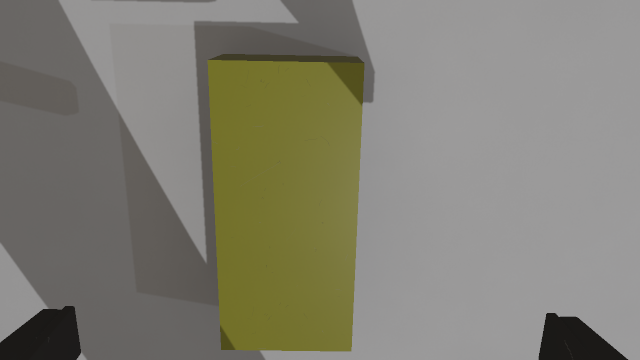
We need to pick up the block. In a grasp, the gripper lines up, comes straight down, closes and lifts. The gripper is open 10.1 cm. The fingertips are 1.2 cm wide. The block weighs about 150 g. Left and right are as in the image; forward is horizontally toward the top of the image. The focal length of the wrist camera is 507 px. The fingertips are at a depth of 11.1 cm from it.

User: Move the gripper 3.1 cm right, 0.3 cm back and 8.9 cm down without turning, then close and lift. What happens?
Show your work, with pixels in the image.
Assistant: Open fingertips: (262, 199) and (522, 204)
Their height above the table: 1.4 cm
Way in: a finger hits the block at (253, 228).
Answer: A finger hits the block on the way in.

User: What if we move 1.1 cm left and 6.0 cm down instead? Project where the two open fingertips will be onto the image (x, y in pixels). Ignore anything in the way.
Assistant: (125, 223) and (431, 228)

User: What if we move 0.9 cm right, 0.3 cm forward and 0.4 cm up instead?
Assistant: (113, 330) and (596, 337)

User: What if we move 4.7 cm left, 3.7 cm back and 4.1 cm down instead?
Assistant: (2, 354) and (322, 359)
